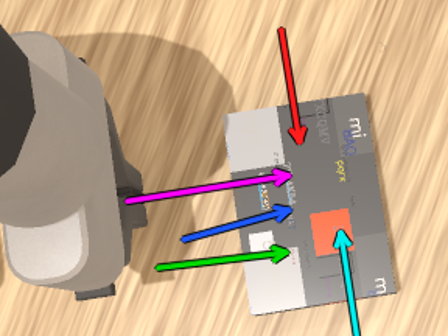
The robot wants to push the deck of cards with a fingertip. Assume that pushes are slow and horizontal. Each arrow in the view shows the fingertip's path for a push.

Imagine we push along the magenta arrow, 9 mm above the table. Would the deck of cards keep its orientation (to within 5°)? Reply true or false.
false
